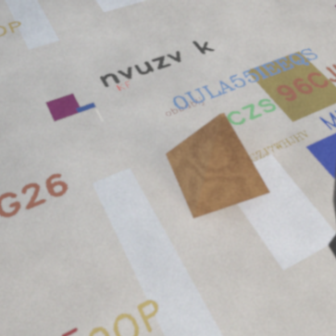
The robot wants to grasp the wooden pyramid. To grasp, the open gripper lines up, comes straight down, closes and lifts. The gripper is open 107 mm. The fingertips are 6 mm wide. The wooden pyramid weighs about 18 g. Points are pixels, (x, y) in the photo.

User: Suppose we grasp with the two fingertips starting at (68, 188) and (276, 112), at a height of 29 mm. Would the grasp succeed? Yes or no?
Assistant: Yes
